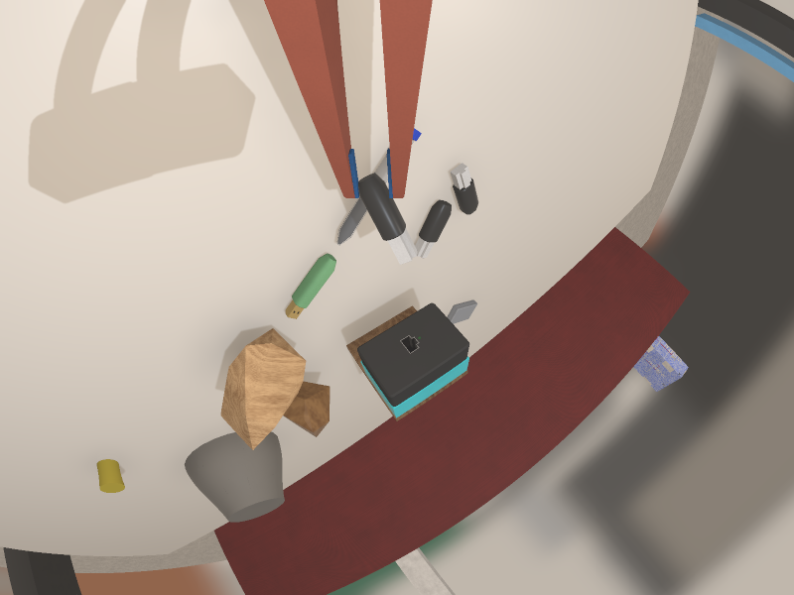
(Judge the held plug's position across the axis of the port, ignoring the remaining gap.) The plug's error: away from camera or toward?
Away from the camera.
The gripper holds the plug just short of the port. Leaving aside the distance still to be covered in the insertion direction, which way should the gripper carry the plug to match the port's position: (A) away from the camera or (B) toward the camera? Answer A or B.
B
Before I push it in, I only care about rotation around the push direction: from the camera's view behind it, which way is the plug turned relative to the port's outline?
Clockwise
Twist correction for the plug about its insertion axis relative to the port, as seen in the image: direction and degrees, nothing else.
counterclockwise 36°
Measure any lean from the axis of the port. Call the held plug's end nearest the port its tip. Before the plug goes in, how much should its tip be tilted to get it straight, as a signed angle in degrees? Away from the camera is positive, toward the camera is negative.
+24°
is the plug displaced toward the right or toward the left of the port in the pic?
toward the right
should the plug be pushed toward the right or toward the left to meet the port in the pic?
toward the left
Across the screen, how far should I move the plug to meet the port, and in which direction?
4.7 mm to the left
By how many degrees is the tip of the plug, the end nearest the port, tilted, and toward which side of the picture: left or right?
19° to the right
